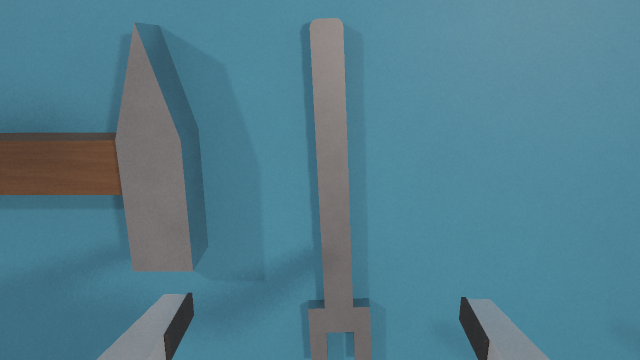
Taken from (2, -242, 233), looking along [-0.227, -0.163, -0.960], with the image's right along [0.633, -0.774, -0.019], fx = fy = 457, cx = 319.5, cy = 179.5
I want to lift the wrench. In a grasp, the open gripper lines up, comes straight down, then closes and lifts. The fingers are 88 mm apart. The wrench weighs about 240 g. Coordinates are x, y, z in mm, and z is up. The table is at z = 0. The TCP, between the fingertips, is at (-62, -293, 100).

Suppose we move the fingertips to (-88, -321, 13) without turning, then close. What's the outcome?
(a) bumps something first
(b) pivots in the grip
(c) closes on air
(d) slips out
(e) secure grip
c
